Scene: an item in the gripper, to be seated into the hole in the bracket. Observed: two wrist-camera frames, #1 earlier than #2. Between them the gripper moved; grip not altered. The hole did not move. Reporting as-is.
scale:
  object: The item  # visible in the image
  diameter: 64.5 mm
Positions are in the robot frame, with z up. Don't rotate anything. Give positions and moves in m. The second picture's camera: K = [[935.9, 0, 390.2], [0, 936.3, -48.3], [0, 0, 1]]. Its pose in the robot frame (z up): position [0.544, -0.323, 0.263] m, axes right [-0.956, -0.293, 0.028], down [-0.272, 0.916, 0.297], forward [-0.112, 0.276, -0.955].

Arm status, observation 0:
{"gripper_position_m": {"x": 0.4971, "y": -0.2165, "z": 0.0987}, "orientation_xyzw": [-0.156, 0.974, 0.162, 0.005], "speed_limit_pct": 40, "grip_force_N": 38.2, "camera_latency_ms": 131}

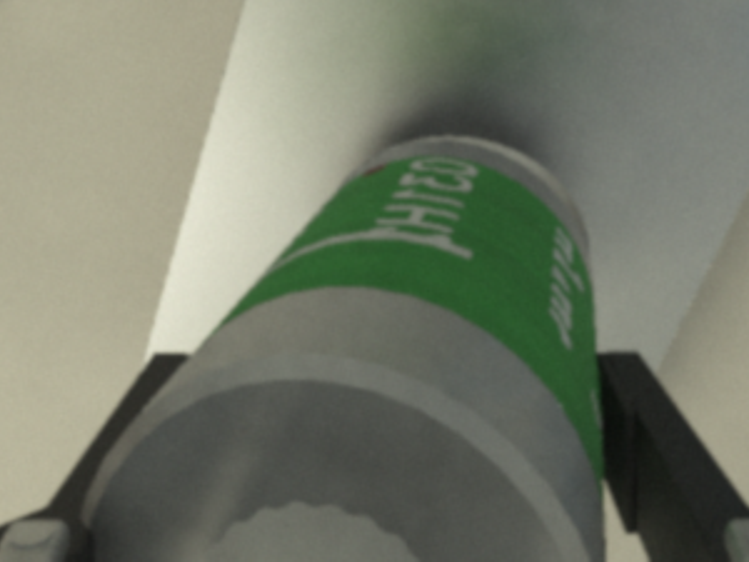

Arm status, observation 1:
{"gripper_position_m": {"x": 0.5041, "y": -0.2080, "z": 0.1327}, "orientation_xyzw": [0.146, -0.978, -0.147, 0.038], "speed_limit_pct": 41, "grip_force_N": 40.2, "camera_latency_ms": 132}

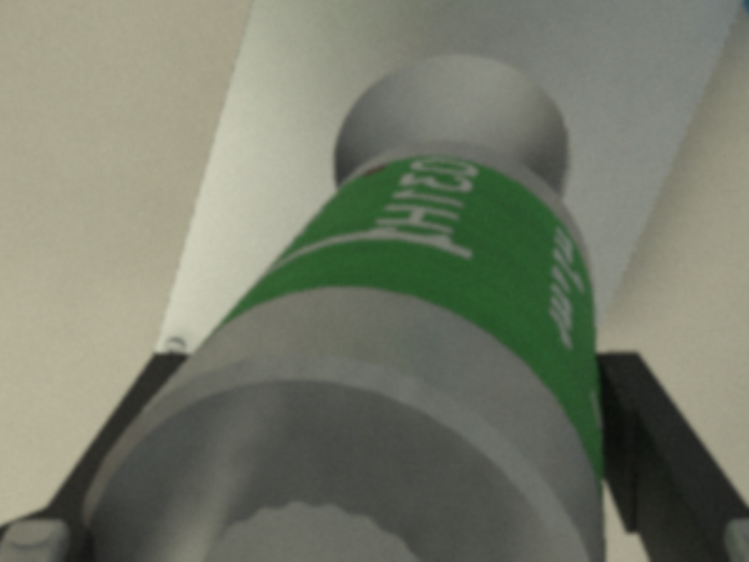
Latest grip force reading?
40.2 N
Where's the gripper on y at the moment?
-0.2080 m
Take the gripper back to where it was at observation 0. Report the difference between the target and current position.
{"x": -0.0070, "y": -0.0085, "z": -0.0340}
